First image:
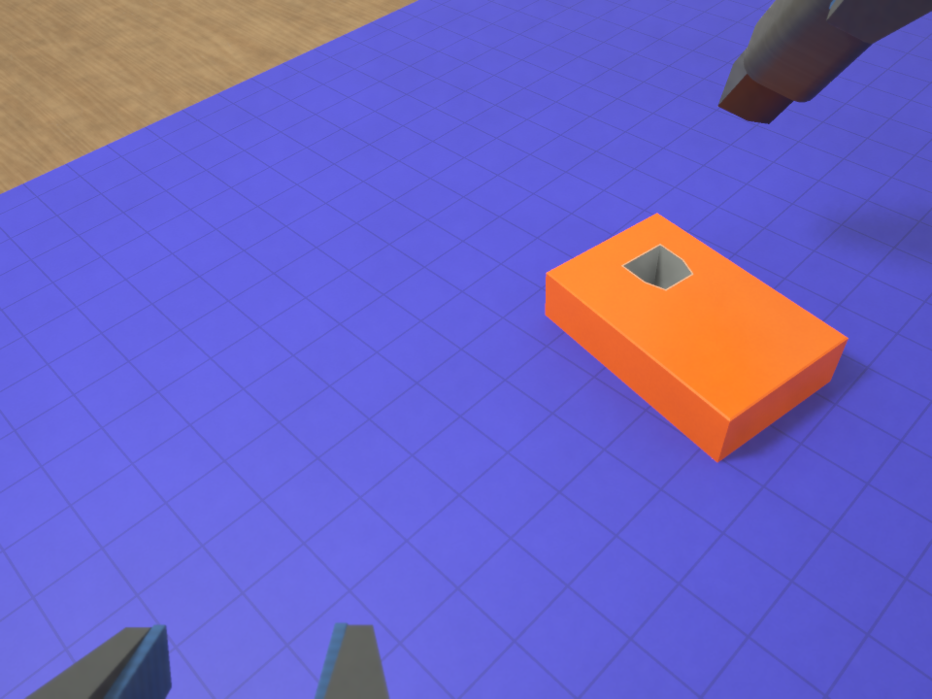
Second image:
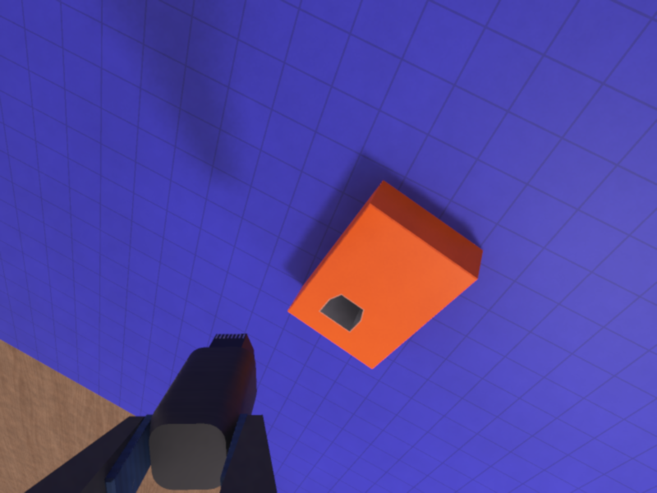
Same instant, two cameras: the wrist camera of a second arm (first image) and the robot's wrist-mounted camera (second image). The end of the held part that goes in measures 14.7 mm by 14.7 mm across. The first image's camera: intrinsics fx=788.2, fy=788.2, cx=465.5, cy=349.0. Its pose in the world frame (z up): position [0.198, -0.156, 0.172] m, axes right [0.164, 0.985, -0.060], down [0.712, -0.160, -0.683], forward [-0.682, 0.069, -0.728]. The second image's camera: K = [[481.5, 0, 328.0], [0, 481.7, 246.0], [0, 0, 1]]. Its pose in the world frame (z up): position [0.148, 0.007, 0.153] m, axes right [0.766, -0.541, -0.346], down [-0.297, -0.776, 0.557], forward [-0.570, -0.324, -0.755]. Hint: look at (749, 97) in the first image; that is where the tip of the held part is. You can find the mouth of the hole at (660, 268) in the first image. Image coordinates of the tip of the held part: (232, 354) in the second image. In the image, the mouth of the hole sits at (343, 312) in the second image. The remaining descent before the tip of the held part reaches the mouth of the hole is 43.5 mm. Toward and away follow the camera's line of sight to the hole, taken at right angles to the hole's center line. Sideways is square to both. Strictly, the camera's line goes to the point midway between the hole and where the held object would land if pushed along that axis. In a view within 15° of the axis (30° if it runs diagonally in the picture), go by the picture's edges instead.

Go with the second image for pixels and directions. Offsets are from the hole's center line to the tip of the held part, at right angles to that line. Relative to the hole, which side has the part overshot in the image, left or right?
Left
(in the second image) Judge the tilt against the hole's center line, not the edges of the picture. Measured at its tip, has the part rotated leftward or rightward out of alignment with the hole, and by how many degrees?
Leftward, 8°
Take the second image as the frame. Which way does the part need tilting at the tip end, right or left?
Right
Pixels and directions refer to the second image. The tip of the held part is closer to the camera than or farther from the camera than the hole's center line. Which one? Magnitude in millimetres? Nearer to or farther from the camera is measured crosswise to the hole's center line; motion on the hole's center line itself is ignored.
Closer, 1.0 mm
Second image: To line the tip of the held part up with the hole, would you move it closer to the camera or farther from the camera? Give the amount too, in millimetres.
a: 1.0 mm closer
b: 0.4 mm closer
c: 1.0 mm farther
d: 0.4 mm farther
c
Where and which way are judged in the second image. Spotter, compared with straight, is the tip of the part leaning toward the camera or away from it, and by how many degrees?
Away from the camera, 31°
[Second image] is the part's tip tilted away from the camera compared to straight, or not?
yes
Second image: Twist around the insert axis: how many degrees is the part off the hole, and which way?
33°, counterclockwise
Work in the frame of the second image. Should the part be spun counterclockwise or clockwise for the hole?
Clockwise
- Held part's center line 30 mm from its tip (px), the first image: (818, 25)
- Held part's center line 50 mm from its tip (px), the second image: (194, 443)
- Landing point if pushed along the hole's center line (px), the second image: (285, 276)
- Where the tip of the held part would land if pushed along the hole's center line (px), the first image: (720, 227)
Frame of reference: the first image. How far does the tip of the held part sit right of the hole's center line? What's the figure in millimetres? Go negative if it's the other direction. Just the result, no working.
15.1
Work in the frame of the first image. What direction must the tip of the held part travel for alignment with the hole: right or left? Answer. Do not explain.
Left
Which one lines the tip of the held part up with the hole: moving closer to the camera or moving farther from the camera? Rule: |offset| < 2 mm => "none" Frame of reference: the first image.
Closer
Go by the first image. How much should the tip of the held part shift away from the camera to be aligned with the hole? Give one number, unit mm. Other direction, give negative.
-23.0
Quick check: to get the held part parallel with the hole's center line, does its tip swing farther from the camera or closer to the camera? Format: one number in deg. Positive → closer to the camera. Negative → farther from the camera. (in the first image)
24
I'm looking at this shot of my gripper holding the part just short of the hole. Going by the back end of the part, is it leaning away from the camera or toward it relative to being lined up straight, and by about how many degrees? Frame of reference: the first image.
Toward the camera, 24°
